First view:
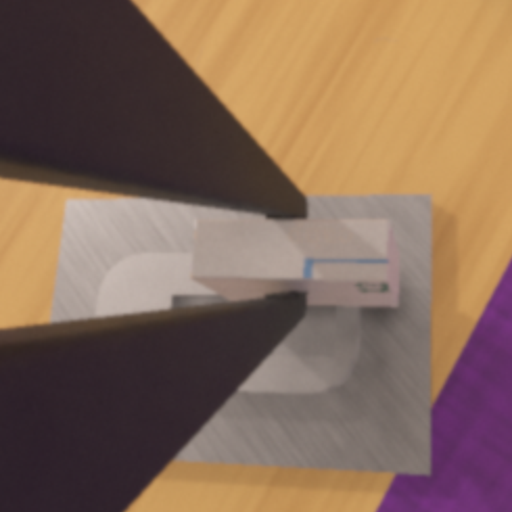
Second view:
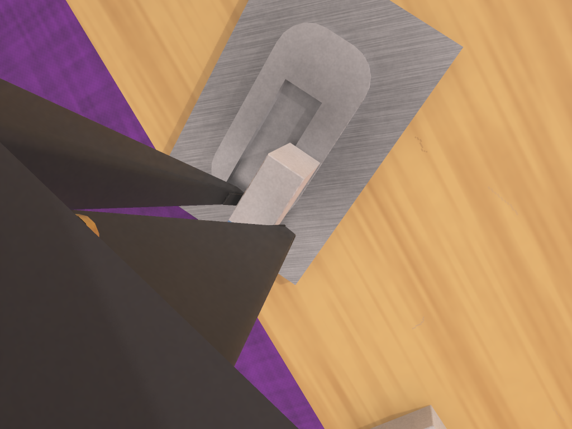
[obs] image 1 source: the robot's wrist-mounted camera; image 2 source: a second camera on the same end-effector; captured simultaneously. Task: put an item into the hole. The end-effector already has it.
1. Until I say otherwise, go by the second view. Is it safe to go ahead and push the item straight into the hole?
Not yet. Move the item 1 mm left and 20 mm up in the image. Then slide it straight in.

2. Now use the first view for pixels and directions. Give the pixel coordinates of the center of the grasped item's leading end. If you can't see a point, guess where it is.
(316,279)

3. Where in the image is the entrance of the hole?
(250,324)

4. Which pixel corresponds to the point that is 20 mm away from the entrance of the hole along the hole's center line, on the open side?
(225,312)

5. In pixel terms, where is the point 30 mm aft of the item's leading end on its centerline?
(289,250)

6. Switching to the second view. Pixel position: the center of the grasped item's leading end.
(275,199)

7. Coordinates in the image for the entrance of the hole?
(271,144)

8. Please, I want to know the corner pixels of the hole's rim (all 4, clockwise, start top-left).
(285,79), (322,102), (259,204), (226,182)

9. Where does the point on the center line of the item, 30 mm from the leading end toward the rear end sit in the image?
(251,221)

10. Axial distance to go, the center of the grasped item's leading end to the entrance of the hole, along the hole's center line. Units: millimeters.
0 mm

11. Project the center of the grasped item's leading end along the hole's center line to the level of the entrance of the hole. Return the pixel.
(275,199)

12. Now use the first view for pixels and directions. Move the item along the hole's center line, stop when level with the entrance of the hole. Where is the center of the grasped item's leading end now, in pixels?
(316,279)
